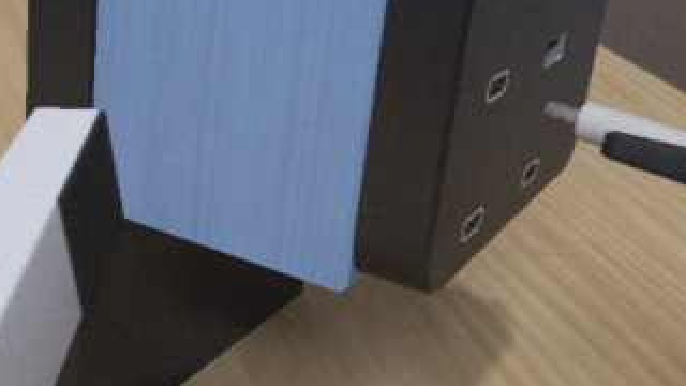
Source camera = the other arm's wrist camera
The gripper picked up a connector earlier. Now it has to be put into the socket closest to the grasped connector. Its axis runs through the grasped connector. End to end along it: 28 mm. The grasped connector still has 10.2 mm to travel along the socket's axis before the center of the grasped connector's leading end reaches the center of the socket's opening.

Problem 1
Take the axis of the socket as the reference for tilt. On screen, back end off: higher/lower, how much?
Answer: Lower, 3°
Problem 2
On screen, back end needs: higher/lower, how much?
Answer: Higher, 3°
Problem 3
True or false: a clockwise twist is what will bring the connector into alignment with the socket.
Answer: False
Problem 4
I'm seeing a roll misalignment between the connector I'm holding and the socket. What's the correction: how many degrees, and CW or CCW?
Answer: 16° CCW
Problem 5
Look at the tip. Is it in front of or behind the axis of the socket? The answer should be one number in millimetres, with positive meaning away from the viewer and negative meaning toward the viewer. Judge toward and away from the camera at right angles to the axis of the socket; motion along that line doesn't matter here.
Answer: 1.0
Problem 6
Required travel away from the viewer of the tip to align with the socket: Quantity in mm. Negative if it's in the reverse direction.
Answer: -1.0
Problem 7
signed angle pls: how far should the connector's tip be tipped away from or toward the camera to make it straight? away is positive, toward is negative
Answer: -10°
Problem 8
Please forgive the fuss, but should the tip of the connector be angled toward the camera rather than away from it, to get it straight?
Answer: Yes
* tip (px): (553, 109)
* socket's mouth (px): (497, 86)
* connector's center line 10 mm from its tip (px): (607, 127)
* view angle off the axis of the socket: 74°
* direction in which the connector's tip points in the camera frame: [-0.83, -0.33, 0.45]
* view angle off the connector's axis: 67°
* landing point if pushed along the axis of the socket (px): (497, 94)
